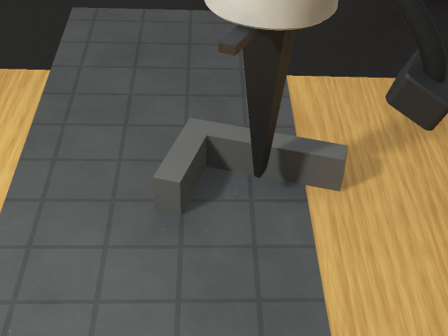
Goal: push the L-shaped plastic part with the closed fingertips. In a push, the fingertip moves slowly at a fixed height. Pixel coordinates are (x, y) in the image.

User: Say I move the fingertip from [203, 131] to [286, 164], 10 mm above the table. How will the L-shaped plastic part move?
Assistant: It slides, and turns clockwise by about 10° (seen from above).
